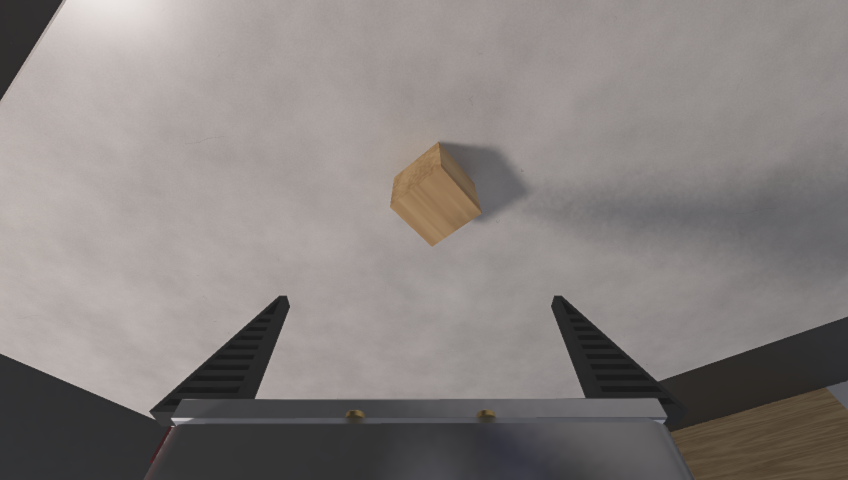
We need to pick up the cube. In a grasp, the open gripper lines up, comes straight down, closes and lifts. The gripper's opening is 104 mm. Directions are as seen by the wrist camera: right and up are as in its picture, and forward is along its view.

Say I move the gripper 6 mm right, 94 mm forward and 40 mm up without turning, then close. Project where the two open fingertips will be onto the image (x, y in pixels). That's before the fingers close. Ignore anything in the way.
(351, 214) and (510, 215)

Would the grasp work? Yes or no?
No

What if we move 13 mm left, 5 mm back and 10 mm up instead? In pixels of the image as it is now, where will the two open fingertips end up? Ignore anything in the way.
(248, 275) and (522, 275)

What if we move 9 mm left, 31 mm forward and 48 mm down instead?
(293, 390) and (510, 389)
